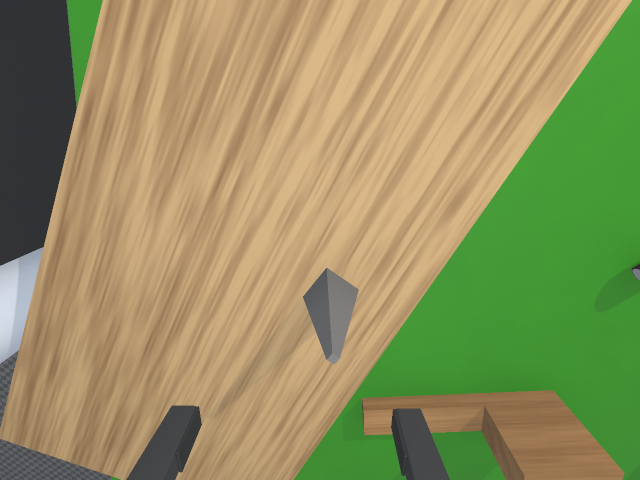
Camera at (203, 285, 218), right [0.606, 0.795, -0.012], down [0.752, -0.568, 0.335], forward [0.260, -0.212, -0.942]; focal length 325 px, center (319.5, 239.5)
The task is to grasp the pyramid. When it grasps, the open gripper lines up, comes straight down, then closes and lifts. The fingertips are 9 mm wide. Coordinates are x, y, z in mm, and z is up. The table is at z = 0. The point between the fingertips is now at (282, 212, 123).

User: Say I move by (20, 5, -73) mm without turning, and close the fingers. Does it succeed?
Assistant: Yes.
